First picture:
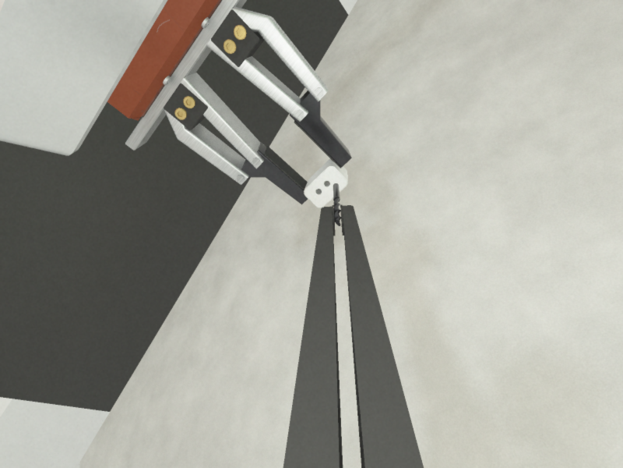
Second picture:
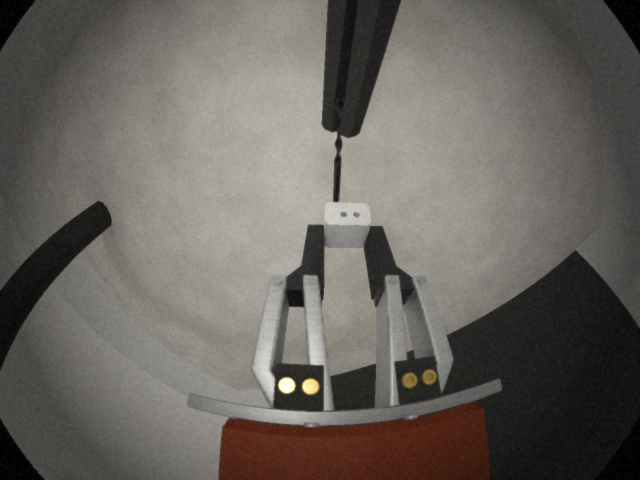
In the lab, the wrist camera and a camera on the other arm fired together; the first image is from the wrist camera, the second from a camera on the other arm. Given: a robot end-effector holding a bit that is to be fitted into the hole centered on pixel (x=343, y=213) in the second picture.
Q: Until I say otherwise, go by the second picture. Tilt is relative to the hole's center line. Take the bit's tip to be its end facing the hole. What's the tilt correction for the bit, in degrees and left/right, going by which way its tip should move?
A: 2° left
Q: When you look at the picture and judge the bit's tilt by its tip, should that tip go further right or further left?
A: The tip should go further left.
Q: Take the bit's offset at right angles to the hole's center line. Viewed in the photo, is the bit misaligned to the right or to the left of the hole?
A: Left
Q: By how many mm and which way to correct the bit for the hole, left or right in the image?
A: 5 mm right
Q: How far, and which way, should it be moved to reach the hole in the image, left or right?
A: 5 mm right
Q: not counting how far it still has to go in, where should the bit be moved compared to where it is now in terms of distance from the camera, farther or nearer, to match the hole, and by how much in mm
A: nearer, 2 mm
